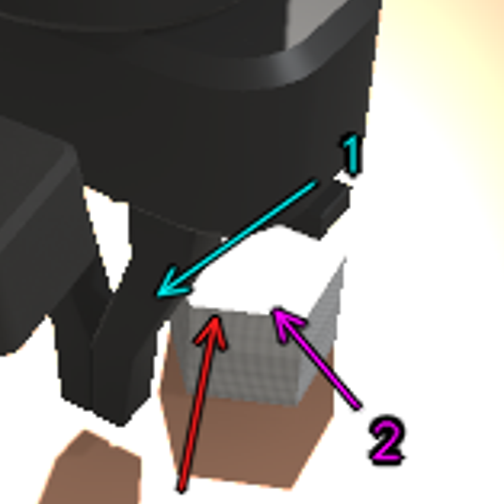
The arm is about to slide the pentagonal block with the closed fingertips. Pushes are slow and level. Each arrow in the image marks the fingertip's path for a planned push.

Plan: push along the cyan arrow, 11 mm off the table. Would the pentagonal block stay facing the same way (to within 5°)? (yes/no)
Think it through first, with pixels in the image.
The push goes from (313, 183) to (159, 294).
In the image, it goes mostly left.
The center of mass is at (252, 306). Projected to the push's height, it's at (251, 314).
The push's line passes above the center of mass.
Pushing left, above the center of mass, turns it counterclockwise.
Answer: no
